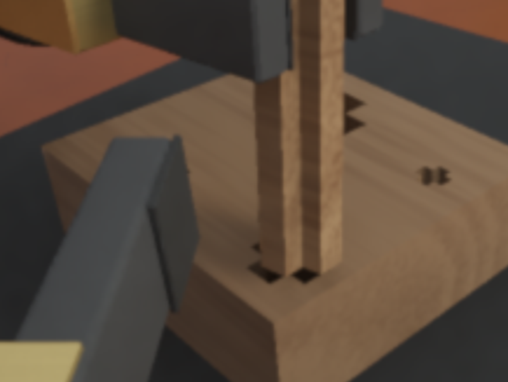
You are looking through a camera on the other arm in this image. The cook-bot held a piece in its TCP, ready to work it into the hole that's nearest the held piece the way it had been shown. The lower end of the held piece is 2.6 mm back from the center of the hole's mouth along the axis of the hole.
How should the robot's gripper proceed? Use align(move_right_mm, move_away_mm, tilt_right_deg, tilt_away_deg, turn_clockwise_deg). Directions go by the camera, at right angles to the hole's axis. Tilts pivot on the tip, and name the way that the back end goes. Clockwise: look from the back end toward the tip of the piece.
align(-2.5, 2.9, -3, -8, 9)
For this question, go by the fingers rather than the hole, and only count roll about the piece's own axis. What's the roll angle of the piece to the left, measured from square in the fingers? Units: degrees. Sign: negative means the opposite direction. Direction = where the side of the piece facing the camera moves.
0
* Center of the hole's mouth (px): (291, 256)
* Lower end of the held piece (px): (300, 255)
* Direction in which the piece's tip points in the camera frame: [-0.03, 0.89, 0.45]
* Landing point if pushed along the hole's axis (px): (301, 263)
